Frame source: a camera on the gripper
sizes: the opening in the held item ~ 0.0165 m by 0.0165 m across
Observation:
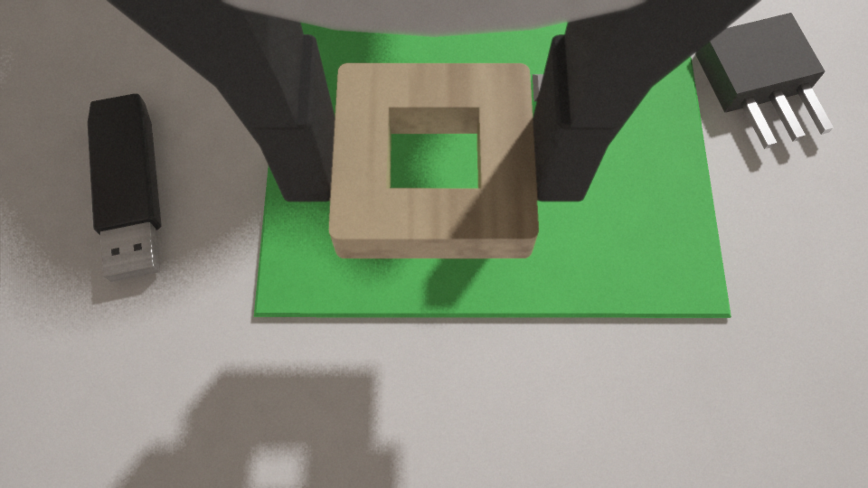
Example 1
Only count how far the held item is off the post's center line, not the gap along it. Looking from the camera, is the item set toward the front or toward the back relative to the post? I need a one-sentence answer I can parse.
It is set toward the front.
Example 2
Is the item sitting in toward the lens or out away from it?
in
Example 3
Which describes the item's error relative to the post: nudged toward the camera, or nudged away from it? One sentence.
It's nudged toward the camera.
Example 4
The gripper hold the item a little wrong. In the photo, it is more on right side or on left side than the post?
Left side
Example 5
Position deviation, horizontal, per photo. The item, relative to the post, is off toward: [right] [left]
Left
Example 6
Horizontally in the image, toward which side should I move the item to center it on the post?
The right.
